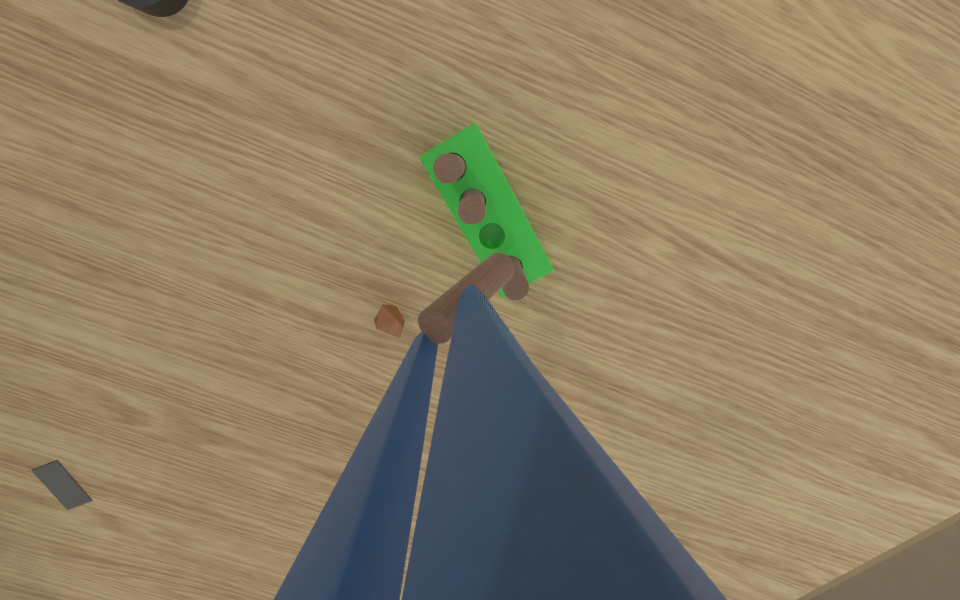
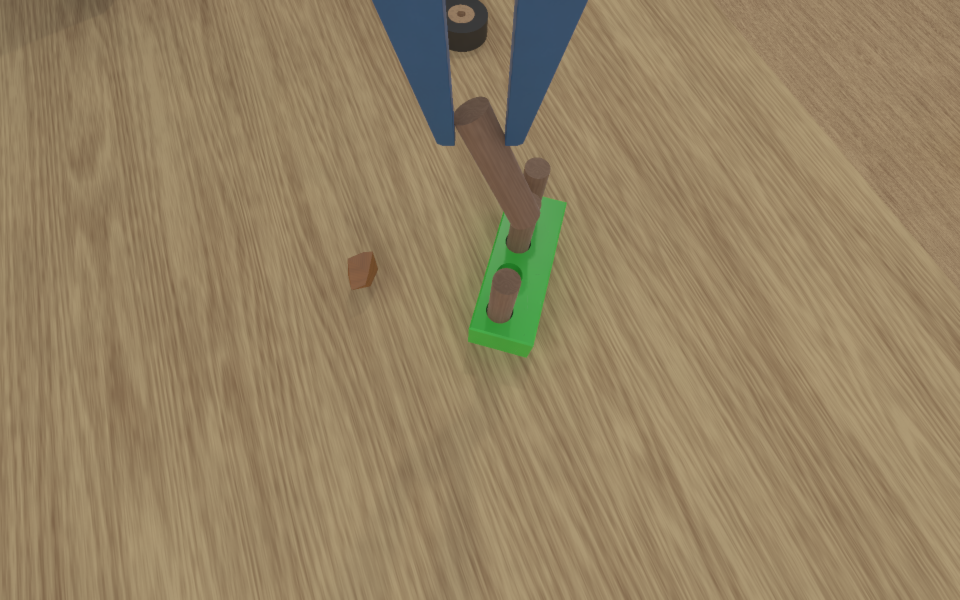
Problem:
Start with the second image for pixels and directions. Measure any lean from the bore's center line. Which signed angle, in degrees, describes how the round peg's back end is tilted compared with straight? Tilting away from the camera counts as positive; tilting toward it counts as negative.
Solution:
+6°

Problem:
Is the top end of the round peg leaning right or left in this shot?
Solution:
Left.

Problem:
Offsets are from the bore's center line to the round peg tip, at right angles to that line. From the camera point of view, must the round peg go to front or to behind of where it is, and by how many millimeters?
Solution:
To behind, 2.6 mm
